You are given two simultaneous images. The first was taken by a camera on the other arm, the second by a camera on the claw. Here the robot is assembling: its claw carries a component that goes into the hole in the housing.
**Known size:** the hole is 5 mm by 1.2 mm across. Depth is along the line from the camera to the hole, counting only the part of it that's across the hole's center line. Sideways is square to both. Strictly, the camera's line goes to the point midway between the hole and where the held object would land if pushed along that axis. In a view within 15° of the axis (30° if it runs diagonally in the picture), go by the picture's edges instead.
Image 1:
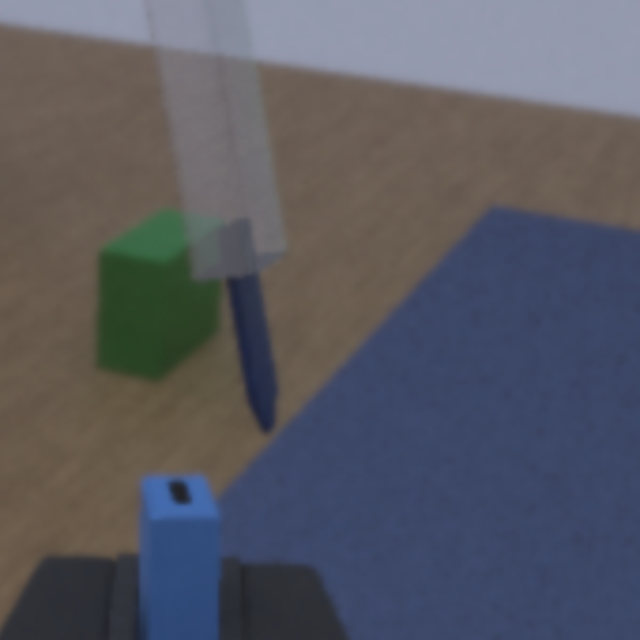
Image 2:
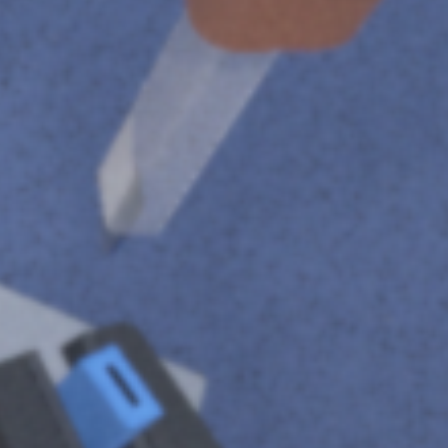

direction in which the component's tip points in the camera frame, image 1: [0.17, 0.97, 0.18]
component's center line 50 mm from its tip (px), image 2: (240, 13)
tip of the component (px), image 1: (269, 430)
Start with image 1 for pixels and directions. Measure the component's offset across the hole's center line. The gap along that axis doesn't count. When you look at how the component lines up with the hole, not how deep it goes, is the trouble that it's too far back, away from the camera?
Yes
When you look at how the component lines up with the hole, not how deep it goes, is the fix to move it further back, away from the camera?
No
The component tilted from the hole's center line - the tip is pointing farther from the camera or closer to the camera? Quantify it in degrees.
farther, 1°
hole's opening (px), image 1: (179, 492)
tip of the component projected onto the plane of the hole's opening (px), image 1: (268, 434)
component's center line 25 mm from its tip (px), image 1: (210, 90)
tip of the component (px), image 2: (102, 243)
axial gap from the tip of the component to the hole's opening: 0.3 mm
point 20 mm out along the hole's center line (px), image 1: (187, 179)
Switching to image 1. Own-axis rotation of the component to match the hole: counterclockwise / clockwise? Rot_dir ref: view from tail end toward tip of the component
counterclockwise
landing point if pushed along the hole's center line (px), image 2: (102, 244)
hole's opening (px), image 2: (122, 385)
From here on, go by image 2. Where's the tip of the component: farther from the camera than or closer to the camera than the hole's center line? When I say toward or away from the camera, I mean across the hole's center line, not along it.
farther
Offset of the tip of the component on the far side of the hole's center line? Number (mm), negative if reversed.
11.5
